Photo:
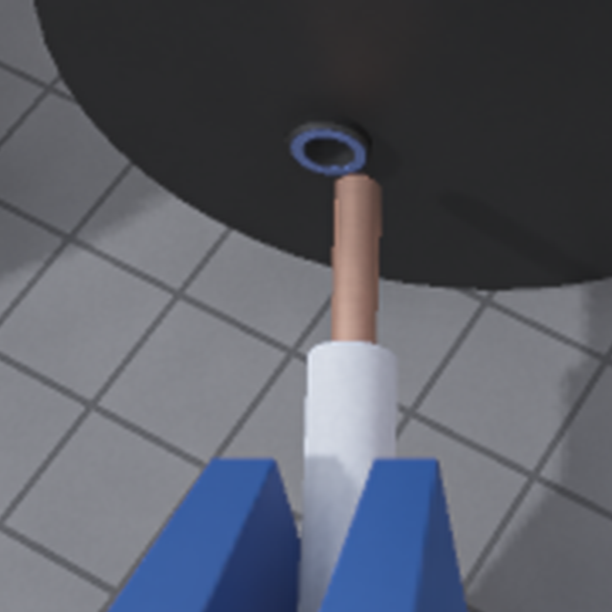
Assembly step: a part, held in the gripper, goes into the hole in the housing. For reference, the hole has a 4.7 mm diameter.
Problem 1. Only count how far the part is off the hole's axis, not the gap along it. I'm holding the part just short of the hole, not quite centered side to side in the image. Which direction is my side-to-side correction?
Leftward.
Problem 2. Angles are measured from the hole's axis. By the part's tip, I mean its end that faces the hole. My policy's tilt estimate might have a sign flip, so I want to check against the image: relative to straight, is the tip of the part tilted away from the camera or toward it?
The tip is tilted toward the camera.
